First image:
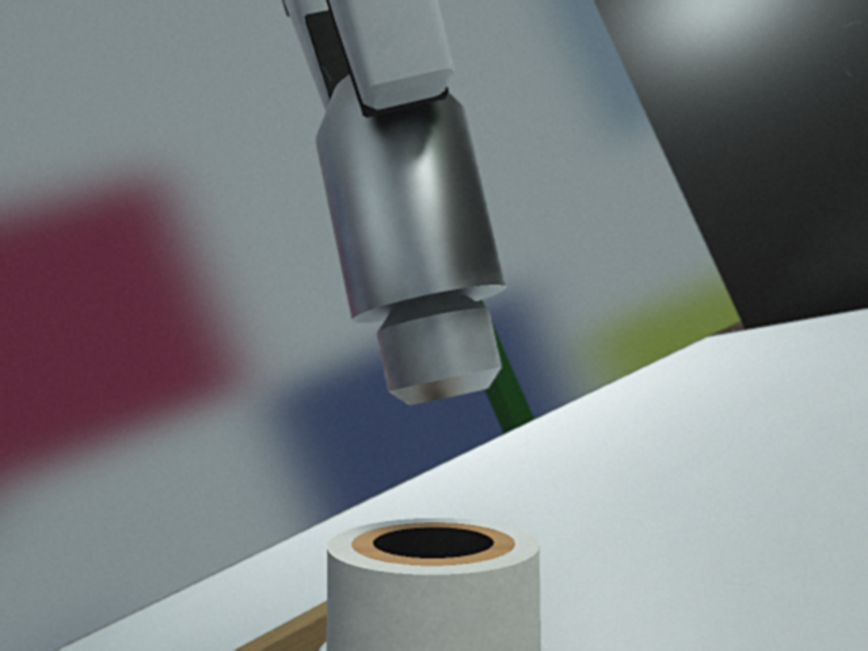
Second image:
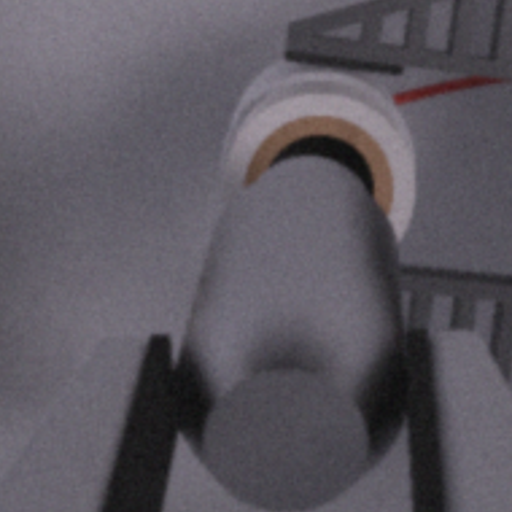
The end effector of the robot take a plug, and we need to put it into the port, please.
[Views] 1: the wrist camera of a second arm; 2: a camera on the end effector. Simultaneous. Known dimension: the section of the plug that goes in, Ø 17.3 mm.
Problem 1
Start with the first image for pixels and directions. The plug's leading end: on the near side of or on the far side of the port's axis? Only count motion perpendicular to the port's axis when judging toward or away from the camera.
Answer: far side

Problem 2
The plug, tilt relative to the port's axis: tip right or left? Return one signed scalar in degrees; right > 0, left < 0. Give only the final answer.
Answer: 12

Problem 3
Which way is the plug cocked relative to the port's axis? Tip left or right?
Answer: right

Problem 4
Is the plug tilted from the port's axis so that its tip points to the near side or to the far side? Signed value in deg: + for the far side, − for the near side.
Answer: -1

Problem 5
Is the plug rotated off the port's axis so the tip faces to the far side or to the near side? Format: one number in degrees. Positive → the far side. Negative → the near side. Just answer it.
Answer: -1

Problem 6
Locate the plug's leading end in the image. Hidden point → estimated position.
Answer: (448, 396)

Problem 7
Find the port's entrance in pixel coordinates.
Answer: (433, 541)

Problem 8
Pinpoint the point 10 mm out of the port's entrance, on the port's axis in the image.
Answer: (433, 471)

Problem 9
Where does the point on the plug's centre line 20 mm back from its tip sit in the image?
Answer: (420, 266)

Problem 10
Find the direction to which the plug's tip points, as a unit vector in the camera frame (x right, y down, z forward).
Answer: [0.21, 0.97, -0.09]

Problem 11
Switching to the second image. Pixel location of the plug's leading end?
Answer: (309, 207)

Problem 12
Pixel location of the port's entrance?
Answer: (319, 189)

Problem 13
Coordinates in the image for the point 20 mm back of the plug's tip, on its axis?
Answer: (301, 283)

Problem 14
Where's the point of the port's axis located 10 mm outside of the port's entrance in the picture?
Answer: (319, 206)

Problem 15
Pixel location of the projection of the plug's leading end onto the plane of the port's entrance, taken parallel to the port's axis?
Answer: (309, 173)

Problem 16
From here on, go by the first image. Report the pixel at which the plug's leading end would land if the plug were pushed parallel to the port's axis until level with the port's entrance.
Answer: (449, 538)

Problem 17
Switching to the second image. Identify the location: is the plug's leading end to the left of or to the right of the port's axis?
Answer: left

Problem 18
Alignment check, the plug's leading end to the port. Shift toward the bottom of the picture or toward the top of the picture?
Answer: down
